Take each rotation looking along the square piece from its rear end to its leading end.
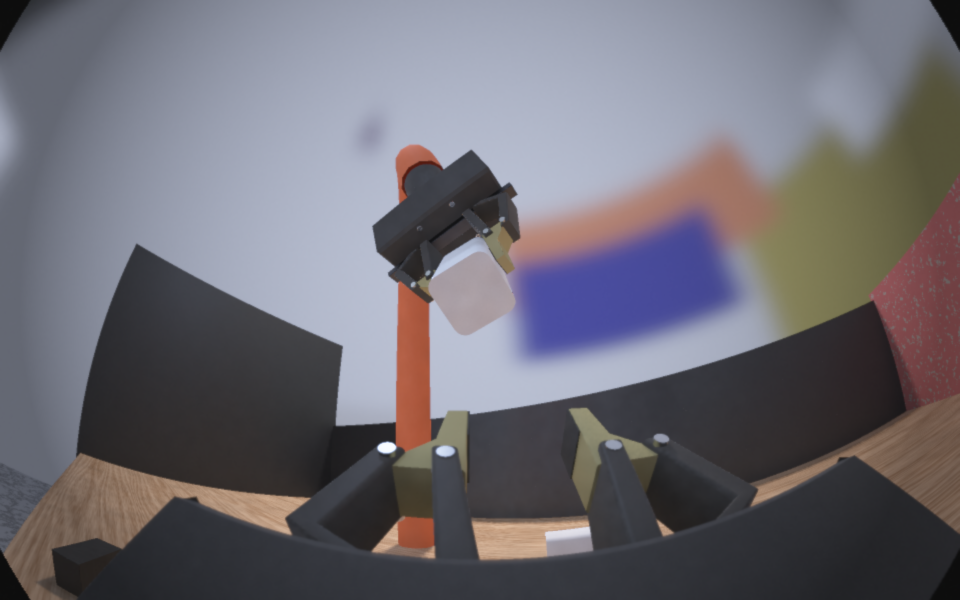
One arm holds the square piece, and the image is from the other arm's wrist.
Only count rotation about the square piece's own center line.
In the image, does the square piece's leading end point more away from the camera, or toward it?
Toward

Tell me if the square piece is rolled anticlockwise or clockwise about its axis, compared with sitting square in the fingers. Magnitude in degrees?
Anticlockwise, 4°

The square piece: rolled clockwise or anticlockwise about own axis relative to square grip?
Anticlockwise
